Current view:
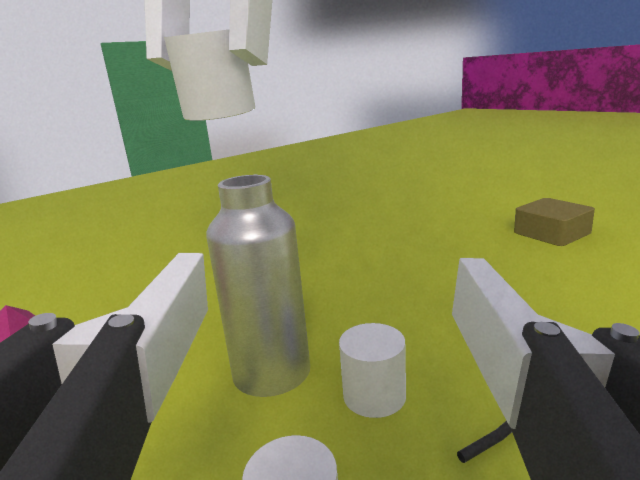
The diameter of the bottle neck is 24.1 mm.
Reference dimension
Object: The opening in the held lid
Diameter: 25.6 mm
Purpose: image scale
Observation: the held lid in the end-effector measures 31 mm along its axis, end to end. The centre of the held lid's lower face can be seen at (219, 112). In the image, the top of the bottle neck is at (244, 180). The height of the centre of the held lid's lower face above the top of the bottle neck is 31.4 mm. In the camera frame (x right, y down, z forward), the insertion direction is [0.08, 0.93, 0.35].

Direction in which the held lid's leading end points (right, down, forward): [0.11, 0.90, 0.43]

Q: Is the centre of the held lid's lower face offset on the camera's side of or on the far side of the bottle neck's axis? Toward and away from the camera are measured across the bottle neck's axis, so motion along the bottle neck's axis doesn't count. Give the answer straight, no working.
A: Camera's side
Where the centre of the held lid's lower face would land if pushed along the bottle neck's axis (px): (231, 184)

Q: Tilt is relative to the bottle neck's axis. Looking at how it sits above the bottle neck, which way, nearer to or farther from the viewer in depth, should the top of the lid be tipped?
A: Away from the viewer

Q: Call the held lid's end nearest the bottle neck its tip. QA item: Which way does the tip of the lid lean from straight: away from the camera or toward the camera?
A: The tip leans 4° away from the camera.

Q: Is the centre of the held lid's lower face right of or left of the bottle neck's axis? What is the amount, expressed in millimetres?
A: Left, 6 mm

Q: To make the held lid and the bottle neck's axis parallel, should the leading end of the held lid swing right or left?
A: Left
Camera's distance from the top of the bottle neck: 21.0 cm
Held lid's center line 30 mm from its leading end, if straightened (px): (207, 34)
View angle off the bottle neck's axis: 77 deg
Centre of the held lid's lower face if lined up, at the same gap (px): (234, 110)
